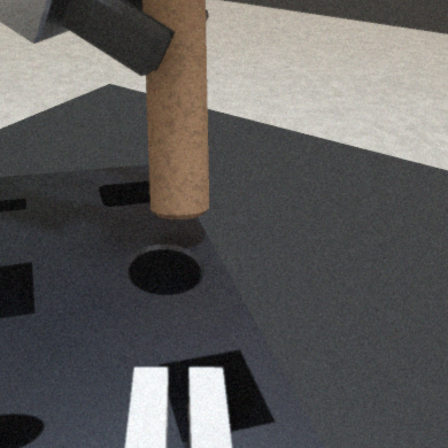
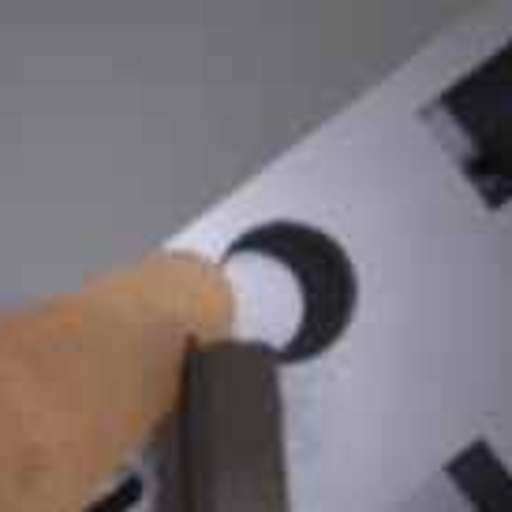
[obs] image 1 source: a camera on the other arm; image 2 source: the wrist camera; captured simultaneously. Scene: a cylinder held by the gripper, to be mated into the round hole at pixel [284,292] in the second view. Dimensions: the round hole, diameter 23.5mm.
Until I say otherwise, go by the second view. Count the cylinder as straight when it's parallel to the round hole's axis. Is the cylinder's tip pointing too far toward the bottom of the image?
No
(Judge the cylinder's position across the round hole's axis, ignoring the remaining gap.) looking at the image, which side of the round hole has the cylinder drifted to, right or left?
left
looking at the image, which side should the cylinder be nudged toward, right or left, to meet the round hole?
right
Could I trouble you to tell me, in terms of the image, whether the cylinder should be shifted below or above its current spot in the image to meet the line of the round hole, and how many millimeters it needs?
Above, 3 mm
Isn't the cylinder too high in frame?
No
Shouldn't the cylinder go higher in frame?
Yes
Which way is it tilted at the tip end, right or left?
right
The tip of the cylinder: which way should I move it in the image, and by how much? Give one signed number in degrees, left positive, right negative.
16°
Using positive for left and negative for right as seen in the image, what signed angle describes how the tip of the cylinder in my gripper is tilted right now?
-16°
